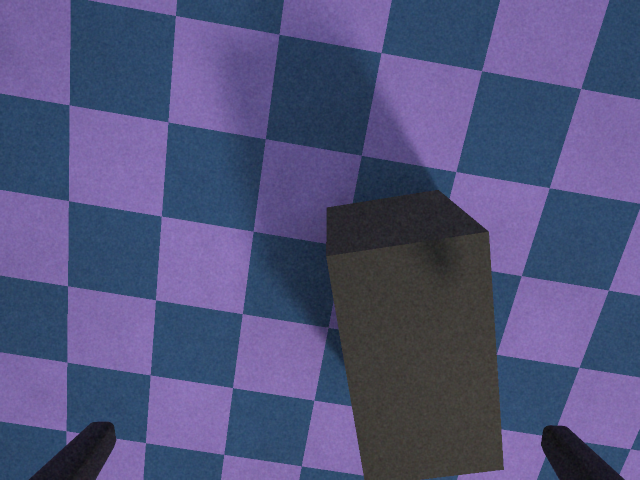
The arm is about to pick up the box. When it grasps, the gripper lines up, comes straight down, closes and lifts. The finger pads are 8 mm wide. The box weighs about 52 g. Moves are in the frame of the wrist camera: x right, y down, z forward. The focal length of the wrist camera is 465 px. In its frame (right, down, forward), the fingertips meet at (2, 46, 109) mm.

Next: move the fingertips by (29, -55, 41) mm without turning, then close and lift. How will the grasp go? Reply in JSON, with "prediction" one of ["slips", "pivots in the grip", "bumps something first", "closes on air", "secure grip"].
{"prediction": "slips"}
